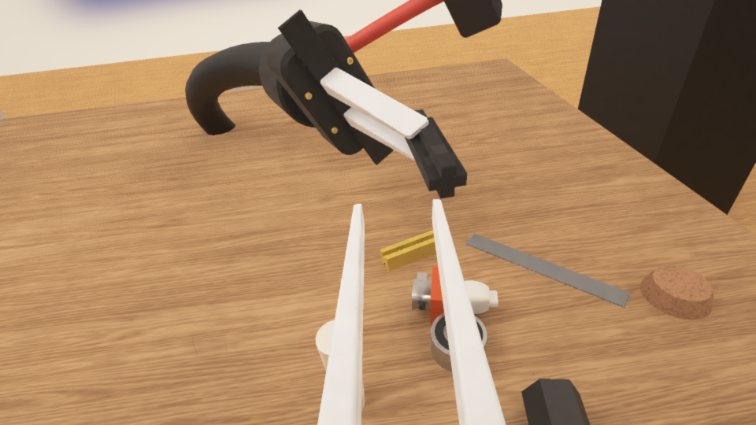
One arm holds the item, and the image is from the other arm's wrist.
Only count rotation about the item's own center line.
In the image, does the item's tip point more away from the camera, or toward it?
Toward
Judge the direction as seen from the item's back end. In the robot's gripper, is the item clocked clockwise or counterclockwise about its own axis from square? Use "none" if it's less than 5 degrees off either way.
Counterclockwise
